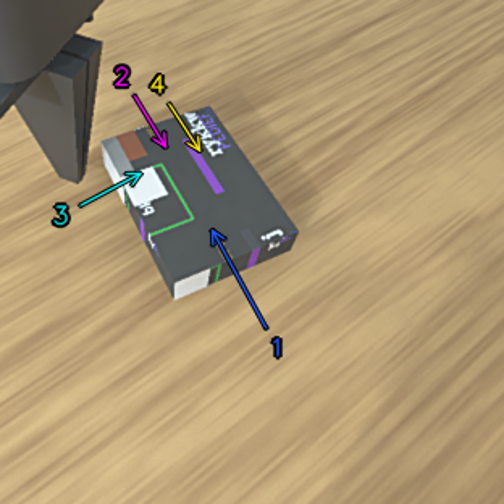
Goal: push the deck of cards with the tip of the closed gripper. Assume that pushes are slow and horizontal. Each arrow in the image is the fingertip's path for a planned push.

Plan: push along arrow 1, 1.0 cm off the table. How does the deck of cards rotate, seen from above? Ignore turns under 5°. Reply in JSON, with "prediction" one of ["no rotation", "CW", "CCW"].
{"prediction": "no rotation"}

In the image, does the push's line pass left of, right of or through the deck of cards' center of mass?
Through it

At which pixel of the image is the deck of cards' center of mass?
(193, 194)

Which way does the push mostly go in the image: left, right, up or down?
up
